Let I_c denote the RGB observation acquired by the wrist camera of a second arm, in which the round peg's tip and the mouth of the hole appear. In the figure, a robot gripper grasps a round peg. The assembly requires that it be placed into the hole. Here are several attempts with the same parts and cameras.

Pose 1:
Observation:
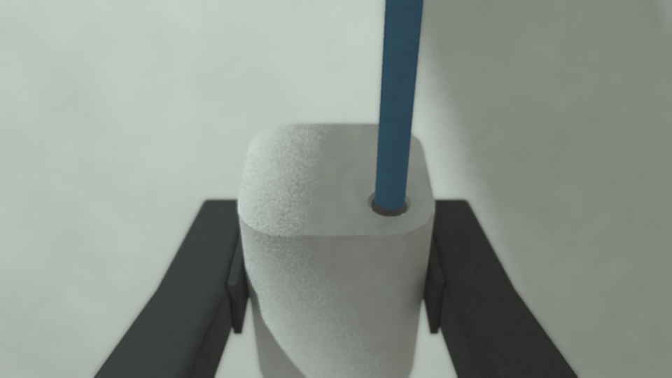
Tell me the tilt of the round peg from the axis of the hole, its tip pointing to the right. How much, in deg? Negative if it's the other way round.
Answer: 0.0

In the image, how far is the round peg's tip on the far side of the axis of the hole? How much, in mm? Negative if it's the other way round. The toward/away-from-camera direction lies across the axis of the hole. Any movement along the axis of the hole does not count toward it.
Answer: -0.2

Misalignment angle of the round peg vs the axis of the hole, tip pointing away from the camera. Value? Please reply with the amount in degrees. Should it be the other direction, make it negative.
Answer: -0.6

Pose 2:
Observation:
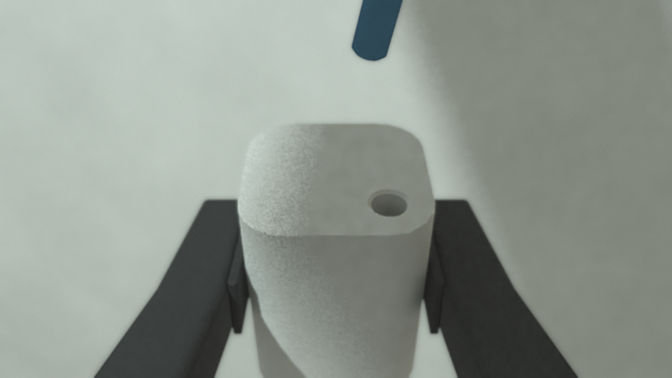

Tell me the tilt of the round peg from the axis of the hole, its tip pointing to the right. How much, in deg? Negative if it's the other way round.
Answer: -12.0

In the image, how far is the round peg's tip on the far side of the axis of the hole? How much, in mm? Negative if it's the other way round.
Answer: -1.6

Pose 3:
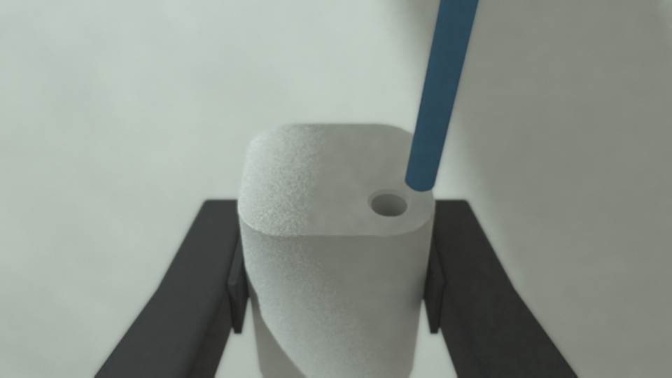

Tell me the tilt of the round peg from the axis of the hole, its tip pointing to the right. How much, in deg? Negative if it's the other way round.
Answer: -4.9

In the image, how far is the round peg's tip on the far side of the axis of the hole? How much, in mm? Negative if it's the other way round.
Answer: +1.5

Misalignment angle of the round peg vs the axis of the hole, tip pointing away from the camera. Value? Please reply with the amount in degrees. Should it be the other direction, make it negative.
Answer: -1.5

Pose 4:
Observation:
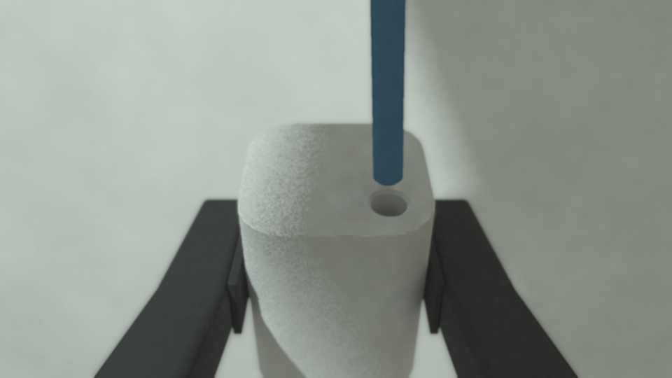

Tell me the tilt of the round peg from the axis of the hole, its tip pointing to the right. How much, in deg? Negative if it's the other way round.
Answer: +3.4

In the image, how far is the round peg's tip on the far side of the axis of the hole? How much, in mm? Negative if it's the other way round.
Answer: +2.8

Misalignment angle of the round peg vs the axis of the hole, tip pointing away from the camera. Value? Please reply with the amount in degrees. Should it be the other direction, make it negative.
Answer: -4.8

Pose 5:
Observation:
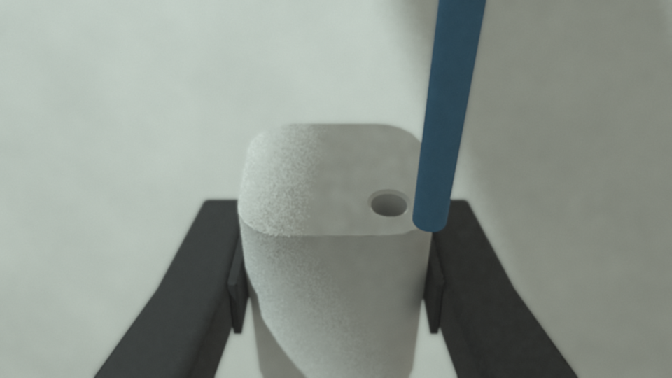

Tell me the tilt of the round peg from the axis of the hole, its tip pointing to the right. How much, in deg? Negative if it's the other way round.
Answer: -0.5

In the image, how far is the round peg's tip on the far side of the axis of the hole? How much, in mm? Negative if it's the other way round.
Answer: -8.0

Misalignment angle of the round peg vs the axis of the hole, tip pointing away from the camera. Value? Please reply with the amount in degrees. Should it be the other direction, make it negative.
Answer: +6.0
